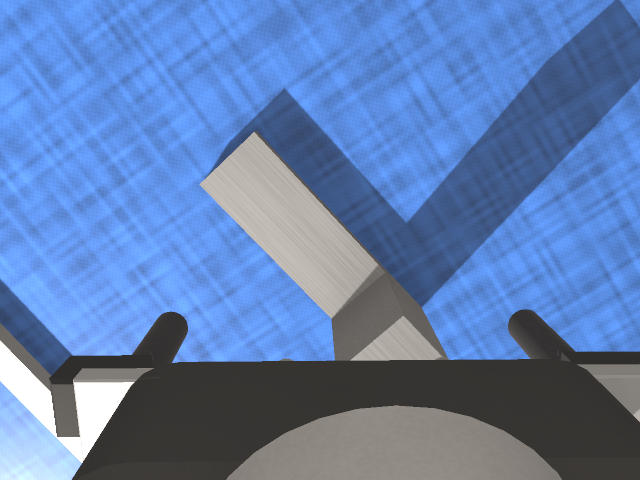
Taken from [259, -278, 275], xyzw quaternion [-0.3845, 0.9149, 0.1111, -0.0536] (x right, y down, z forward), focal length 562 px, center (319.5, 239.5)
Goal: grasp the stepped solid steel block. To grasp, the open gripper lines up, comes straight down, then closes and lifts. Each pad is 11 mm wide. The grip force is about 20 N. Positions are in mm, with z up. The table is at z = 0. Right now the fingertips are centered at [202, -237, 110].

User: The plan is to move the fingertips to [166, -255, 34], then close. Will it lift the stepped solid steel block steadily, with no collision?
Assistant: No
